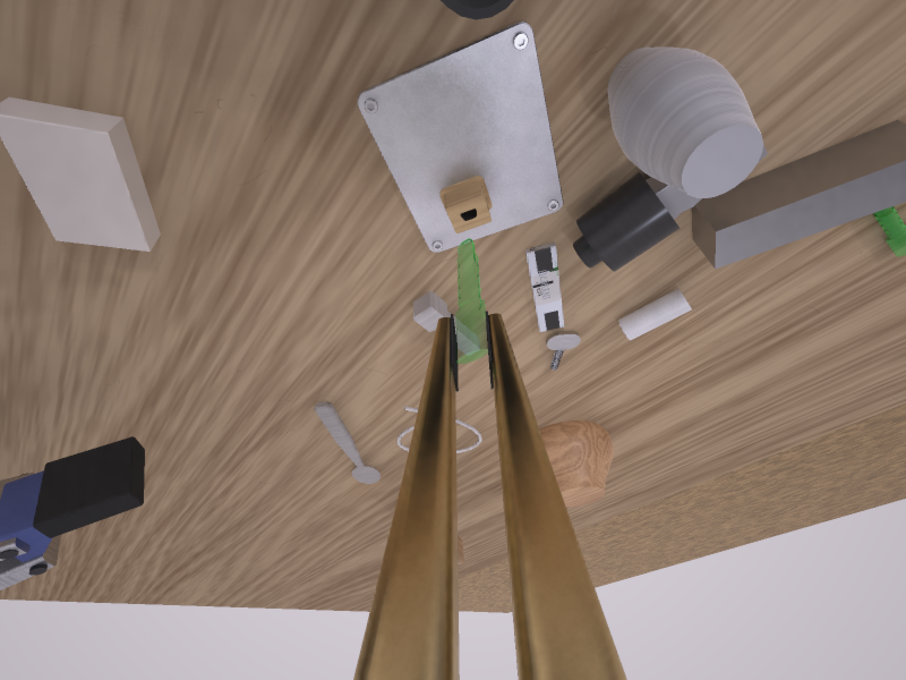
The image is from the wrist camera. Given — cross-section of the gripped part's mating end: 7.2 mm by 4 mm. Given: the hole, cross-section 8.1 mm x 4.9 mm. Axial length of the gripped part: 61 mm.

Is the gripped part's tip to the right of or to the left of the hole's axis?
Left

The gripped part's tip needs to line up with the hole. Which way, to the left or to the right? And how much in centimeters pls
Right, 0.32 cm

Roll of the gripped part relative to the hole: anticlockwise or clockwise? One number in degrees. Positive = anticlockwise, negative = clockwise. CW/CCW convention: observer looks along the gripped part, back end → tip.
15.7

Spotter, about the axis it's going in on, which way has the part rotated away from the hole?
Counterclockwise

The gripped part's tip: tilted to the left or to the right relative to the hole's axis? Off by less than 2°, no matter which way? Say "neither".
Right

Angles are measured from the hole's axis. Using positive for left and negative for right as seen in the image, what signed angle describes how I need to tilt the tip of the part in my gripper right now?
4.4°

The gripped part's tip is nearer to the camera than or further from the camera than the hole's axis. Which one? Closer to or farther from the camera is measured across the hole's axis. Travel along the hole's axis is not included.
Nearer

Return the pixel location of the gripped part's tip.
(466, 241)

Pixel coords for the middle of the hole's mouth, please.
(469, 215)

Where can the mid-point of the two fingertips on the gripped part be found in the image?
(470, 327)

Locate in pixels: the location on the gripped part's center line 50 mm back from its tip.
(471, 331)

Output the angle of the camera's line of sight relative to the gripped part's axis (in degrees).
36.9°

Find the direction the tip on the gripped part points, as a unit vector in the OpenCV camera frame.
[-0.01, -0.76, 0.65]

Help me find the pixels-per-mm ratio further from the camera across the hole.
1.8

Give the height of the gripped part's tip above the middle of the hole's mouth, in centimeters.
2.76 cm

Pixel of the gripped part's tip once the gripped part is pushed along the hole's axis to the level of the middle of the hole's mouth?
(460, 205)
